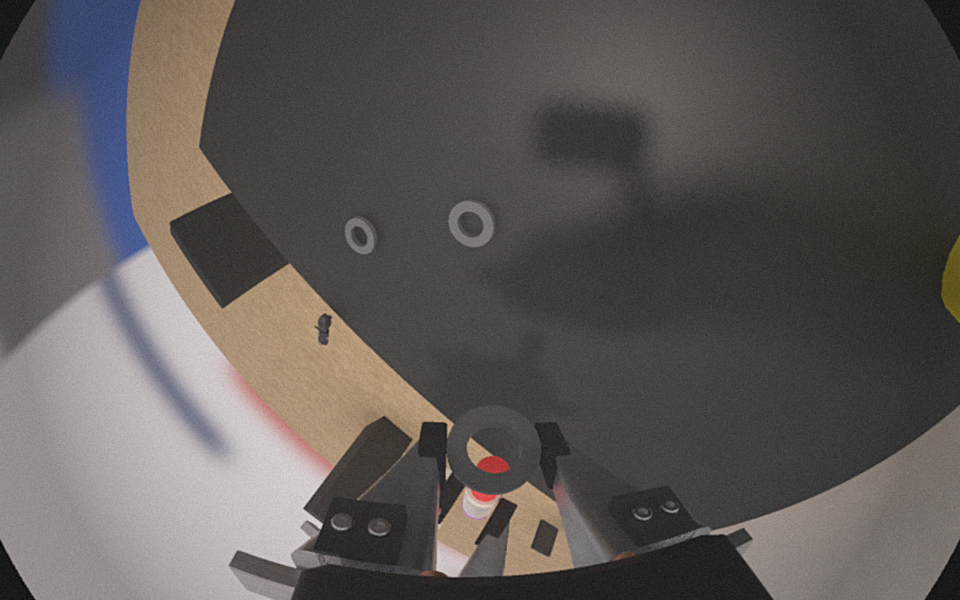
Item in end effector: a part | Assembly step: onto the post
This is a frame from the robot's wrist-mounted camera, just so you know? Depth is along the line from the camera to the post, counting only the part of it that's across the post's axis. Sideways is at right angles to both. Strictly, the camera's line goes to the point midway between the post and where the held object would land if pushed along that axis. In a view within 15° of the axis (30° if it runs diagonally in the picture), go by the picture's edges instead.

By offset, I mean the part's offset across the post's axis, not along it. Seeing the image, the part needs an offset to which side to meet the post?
The right

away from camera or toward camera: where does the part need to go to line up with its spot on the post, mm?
away from camera, 1 mm

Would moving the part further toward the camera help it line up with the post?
No

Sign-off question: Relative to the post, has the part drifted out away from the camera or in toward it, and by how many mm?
In toward the camera, 1 mm
